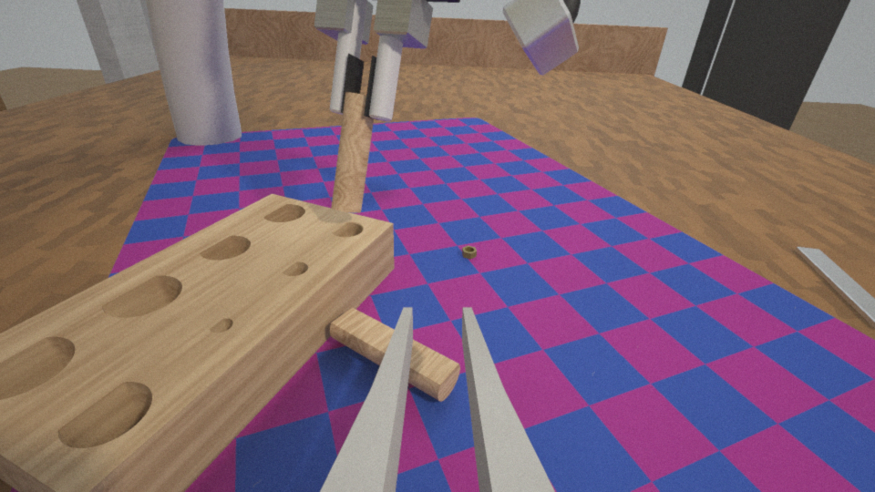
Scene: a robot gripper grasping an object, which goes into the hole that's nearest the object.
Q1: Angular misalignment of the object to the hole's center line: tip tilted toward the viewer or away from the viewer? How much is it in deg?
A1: 18° toward
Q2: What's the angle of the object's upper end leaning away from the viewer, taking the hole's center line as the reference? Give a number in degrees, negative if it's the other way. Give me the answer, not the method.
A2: 18
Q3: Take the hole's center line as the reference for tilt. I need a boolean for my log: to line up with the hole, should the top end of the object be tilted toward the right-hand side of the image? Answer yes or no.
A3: no
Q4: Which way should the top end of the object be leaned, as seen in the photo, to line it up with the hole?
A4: Left
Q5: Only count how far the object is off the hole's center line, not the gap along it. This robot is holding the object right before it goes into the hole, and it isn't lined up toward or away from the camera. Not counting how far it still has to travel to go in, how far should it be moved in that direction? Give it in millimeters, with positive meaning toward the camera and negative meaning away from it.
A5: +6 mm
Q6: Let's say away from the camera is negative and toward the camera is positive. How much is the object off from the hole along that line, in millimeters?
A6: -6 mm
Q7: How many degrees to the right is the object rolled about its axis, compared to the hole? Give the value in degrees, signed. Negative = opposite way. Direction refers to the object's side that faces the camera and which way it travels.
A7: -2
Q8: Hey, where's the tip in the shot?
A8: [345, 209]
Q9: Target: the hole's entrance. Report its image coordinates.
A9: [347, 229]
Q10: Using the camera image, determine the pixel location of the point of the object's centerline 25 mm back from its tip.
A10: [351, 169]
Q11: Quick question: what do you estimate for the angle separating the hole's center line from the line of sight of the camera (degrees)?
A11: 61
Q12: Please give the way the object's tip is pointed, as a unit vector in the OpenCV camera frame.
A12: [-0.17, 0.97, 0.19]
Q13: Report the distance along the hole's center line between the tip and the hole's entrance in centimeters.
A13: 1.0 cm
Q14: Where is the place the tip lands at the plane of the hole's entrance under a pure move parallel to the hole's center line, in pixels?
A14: [347, 224]
